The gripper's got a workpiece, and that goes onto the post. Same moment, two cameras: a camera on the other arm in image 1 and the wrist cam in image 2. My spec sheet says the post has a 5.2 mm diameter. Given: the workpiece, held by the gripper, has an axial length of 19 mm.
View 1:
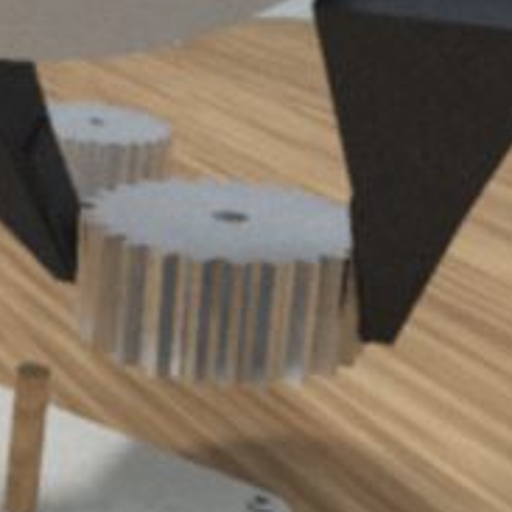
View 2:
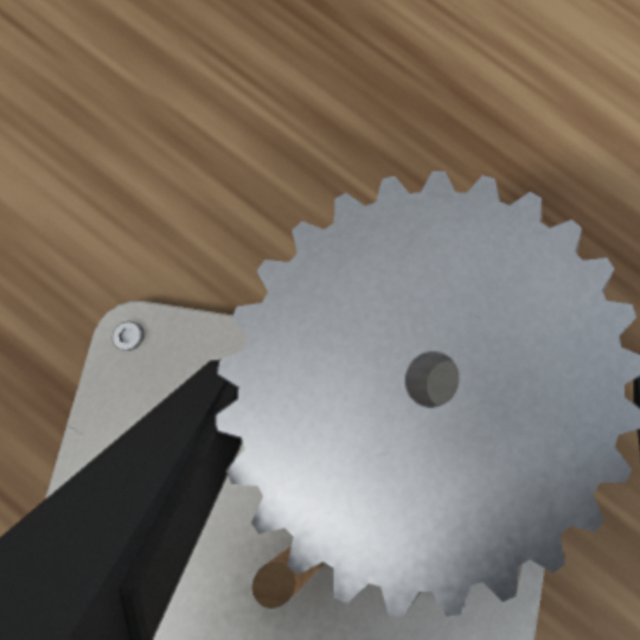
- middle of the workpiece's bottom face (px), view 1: [220, 328]
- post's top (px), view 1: [33, 370]
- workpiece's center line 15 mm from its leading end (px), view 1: [228, 238]
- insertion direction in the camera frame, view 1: [-0.13, 0.93, 0.33]
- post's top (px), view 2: [273, 584]
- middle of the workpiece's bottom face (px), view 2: [450, 384]
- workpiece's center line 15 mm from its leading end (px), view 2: [436, 380]
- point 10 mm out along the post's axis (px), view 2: [254, 601]
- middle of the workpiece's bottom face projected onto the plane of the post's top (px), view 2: [451, 385]
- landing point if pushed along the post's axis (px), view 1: [216, 351]

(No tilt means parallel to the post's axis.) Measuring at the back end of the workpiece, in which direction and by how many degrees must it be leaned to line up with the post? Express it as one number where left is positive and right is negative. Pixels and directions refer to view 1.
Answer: -3°

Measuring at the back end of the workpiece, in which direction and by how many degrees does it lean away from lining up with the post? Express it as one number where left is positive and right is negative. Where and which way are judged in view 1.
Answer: +3°

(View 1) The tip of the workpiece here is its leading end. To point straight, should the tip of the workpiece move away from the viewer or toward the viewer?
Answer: away

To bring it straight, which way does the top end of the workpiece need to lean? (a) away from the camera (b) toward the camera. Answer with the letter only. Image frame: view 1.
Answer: b

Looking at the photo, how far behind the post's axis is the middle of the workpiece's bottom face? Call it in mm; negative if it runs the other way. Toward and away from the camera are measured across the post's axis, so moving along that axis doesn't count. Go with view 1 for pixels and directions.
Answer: 14.8

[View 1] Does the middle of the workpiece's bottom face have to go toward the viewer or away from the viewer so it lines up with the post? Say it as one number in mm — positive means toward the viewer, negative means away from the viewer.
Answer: 14.8
